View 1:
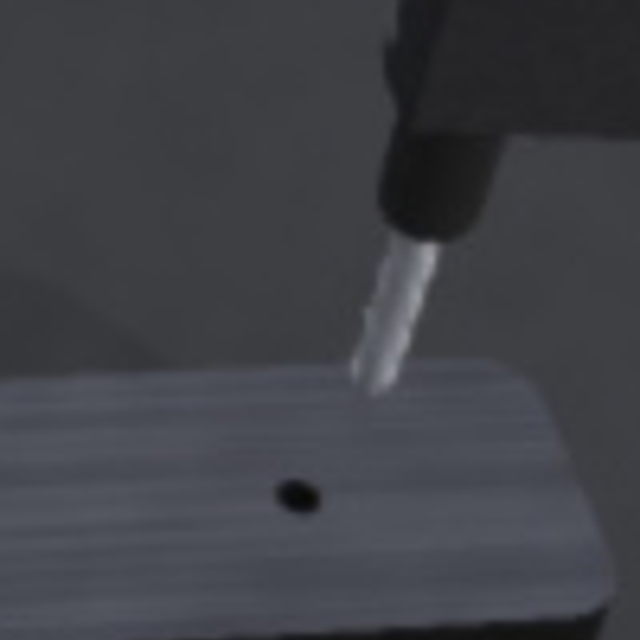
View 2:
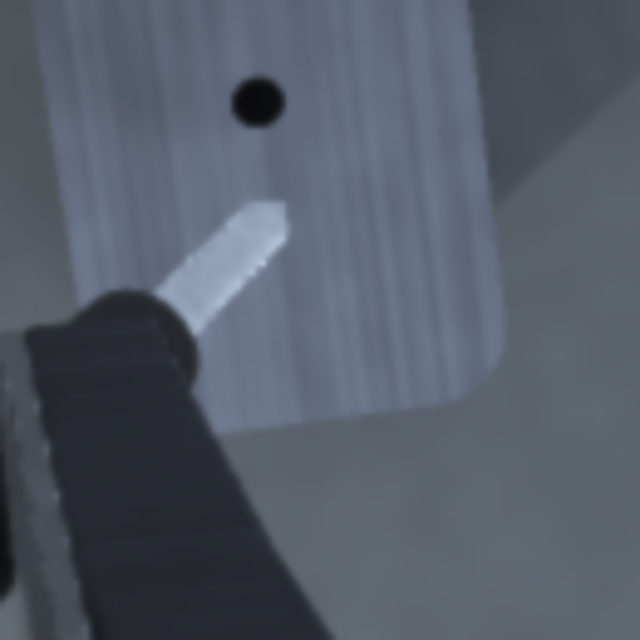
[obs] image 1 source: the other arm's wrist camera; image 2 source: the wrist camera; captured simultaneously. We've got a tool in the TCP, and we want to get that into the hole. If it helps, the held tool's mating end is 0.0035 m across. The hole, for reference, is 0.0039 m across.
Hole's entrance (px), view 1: [298, 497]
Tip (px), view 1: [365, 397]
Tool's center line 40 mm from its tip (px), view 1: [444, 150]
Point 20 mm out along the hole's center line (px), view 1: [344, 322]
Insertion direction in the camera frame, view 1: [-0.09, 0.76, 0.65]
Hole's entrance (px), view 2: [257, 102]
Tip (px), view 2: [281, 206]
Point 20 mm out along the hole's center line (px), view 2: [278, 204]
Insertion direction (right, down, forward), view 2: [0.03, -0.27, 0.96]
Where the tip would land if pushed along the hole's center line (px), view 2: [270, 150]
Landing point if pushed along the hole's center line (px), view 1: [339, 491]
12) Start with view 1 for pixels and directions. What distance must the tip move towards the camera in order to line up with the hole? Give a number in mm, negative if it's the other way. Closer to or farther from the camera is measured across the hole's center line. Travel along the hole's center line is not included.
2.0
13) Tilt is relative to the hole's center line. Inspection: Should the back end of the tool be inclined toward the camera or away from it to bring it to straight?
The back end should be inclined 20° away from the camera.
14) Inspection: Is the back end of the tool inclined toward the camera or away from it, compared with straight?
The back end is inclined 20° toward the camera.
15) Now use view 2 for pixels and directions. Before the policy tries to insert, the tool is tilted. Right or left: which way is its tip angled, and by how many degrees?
Right, 17 degrees
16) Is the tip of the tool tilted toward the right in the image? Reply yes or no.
yes
